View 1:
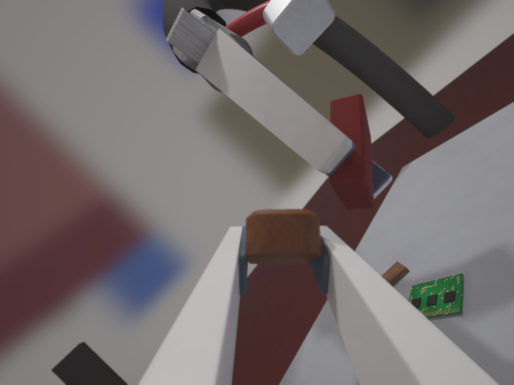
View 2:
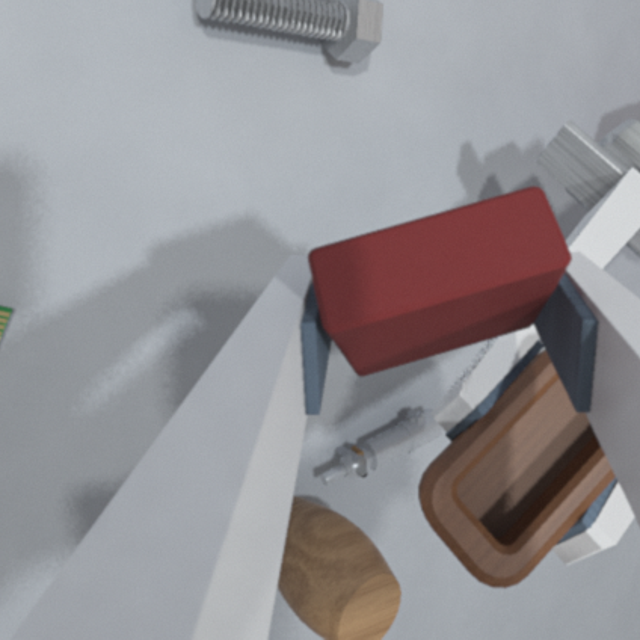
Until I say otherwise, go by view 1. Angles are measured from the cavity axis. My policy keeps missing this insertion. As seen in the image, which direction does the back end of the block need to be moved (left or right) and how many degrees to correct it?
Left, 5 degrees

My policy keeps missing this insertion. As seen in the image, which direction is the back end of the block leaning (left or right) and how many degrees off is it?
Right, 5 degrees

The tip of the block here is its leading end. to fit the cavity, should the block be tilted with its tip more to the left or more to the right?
right

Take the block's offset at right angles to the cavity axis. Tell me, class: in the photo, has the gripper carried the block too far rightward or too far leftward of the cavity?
It has carried it too far rightward.

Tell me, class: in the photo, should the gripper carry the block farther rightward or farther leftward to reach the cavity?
It should carry it farther leftward.
